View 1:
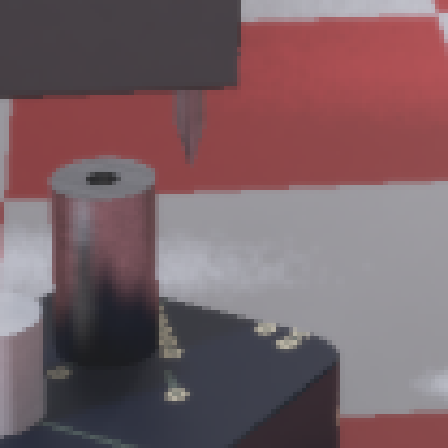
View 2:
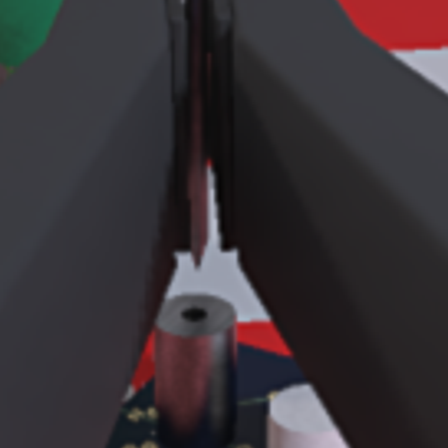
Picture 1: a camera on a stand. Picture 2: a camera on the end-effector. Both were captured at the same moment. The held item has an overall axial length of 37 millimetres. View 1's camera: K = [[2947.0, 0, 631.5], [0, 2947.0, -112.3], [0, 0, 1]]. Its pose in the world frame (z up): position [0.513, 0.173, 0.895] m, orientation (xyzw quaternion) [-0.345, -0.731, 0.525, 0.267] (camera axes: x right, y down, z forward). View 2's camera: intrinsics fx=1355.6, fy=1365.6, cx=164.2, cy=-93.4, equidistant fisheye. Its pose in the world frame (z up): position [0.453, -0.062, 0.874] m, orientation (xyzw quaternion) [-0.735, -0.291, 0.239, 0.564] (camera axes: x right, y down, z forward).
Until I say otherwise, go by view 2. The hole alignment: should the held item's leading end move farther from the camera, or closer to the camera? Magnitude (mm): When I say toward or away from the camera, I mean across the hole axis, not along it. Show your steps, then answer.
View 2: leading end at [197, 269], hole at [194, 314]
View 1: leading end at [191, 164], hole at [102, 178]
Let g be the gap along the axis, d the offset away from view 2's camera, and s the offset to the right in view 2
s ≈ 0.4 mm
In view 2 it looks 4.5 mm out along the axis: 0.85 g + 0.52 d = 4.5
In view 1 it looks 6.5 mm across the axis (right is positive): 1.0 d - 0.09 s = 6.5
Solving: g = 1.3 mm, d = 6.5 mm
Final answer: 6.5 mm closer
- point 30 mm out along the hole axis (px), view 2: [189, 11]
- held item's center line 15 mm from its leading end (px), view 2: [196, 129]
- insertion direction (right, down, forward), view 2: [0.02, 0.97, 0.25]
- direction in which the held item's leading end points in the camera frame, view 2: [0.01, 0.97, 0.25]
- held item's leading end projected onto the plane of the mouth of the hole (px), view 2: [197, 279]
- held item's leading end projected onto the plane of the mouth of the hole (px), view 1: [191, 179]
